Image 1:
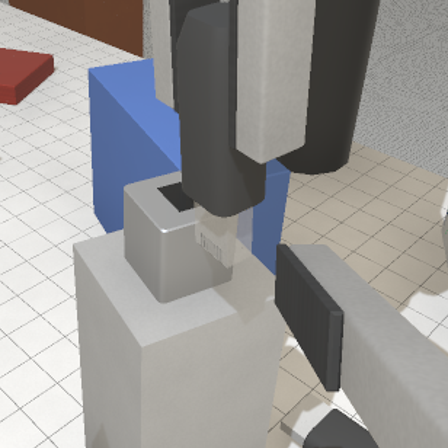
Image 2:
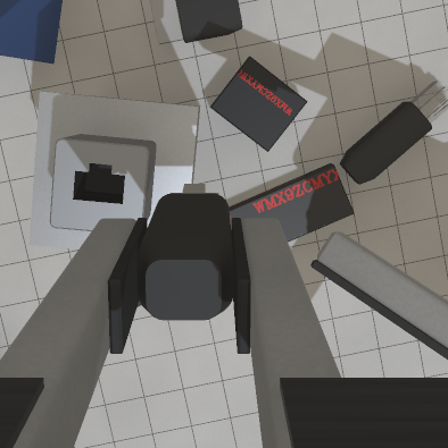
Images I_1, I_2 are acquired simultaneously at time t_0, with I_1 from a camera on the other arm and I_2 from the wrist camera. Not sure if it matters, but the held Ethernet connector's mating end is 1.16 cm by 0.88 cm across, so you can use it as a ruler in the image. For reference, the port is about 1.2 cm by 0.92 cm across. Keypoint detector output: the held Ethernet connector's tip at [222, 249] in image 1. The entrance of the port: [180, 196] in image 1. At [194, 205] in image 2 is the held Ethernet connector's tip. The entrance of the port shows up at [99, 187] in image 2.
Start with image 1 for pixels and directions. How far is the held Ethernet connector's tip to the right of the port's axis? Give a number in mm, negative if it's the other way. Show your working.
Tip at [222, 249], port at [180, 196]
Gap along the axis ≈ 0.5 mm
Pushed straight in, it lands at [222, 250]
Its miss has a component of 46.1 px to the right
Scale that way ≈ 4.24 px/mm
Offset = 46.1 / 4.24 = 10.9 mm
Final answer: 10.9
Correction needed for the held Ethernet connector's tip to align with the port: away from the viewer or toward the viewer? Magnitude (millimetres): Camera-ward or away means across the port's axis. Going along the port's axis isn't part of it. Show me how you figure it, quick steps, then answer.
Image 1: tip at [222, 249], port at [180, 196]
Image 2: tip at [194, 205], port at [99, 187]
Let g be the gap along the axis, d the offset away from image 1's camera, and s the offset to the right in image 1
s ≈ 10.9 mm
In image 1 it looks -11.3 mm out along the axis: 0.84 g + 0.55 d - 0.02 s = -11.3
In image 2 it looks 17.7 mm across the axis (down is positive): -0.97 d - 0.23 s = 17.7
Solving: g = 0.4 mm, d = -20.8 mm
Final answer: 20.8 mm away
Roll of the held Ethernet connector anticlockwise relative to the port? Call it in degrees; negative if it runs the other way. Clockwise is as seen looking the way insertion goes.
6
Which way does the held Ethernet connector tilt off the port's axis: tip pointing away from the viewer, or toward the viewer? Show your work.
If it were straight, the held Ethernet connector would be seen about 52° from end-on
It's seen about 50° from end-on
Its rear end leans 52 - 50 = 2° toward the viewer, so its tip points away from the viewer
Final answer: away
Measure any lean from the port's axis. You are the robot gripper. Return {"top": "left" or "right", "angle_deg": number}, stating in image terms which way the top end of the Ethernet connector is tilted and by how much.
{"top": "left", "angle_deg": 4}
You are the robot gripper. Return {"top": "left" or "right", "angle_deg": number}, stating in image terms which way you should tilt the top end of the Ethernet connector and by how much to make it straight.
{"top": "right", "angle_deg": 4}
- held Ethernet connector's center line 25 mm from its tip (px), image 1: [222, 153]
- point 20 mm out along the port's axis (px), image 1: [183, 125]
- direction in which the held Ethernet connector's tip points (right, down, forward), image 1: [0.07, 0.83, 0.56]
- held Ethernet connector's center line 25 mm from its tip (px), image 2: [190, 235]
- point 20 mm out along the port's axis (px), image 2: [82, 200]
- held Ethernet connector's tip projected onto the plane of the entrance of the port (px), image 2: [194, 205]
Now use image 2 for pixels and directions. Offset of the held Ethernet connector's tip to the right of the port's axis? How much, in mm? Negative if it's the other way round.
23.0
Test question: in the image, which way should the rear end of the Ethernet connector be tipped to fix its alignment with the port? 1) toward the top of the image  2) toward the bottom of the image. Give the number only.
1
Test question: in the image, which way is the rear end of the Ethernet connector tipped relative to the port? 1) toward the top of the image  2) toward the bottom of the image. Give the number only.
2
